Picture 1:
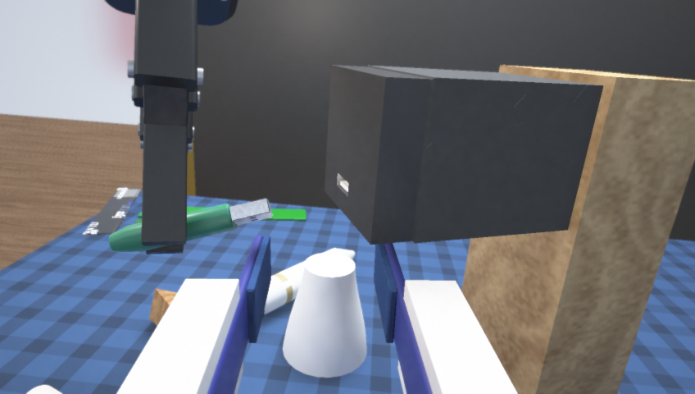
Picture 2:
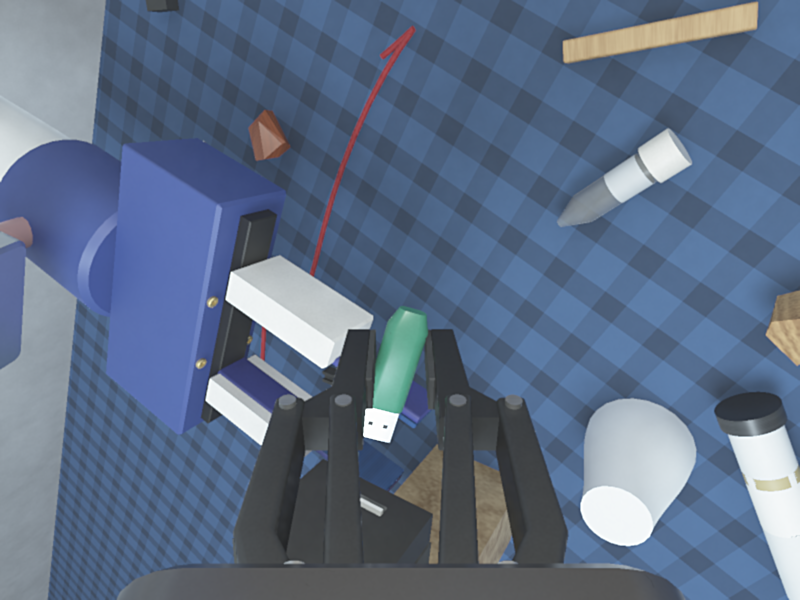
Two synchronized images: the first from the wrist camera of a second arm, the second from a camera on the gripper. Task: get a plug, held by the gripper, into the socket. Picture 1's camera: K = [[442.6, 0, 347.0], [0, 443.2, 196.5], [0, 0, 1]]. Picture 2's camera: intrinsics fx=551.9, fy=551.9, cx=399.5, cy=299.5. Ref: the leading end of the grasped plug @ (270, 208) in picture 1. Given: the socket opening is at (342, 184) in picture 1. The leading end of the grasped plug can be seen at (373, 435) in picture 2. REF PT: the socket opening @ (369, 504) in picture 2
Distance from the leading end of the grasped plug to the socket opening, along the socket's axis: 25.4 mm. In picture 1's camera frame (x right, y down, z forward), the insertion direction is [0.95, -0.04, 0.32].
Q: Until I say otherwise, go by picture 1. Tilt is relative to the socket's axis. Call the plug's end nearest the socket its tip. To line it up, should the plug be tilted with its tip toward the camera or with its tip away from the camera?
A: Tilt it 11.0° with its tip away from the camera.
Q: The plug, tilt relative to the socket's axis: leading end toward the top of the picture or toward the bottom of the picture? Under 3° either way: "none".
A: Up
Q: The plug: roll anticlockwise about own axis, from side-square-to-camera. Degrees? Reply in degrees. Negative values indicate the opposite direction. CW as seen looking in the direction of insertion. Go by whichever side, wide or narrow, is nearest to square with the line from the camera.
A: 9.6
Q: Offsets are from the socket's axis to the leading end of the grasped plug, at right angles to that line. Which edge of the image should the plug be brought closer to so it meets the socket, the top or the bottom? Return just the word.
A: top
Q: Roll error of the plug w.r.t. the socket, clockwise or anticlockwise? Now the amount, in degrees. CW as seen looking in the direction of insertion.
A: Anticlockwise, 31.2°
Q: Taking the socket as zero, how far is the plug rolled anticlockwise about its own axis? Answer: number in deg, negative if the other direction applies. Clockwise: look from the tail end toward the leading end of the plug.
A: 31.2
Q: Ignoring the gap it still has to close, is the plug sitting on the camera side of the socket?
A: Yes
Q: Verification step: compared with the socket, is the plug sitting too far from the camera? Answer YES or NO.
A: NO
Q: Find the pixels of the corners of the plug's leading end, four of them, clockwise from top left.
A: (267, 198), (270, 204), (273, 217), (270, 212)
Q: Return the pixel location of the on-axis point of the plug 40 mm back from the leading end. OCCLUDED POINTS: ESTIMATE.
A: (143, 237)
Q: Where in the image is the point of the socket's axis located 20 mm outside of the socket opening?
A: (285, 186)
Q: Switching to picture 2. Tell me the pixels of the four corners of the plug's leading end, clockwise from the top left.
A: (357, 428), (389, 436), (389, 443), (356, 434)
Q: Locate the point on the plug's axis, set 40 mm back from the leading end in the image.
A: (406, 333)
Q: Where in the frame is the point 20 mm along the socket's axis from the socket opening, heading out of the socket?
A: (372, 461)
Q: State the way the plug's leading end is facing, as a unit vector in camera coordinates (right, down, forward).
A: [-0.28, 0.92, 0.27]
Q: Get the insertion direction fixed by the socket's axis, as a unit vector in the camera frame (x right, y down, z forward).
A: [-0.07, 0.91, 0.41]
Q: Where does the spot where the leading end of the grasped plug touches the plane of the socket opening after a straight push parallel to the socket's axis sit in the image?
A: (370, 490)
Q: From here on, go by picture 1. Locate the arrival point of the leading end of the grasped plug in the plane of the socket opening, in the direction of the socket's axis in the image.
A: (344, 204)
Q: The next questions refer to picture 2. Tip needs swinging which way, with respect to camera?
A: Away from the camera.
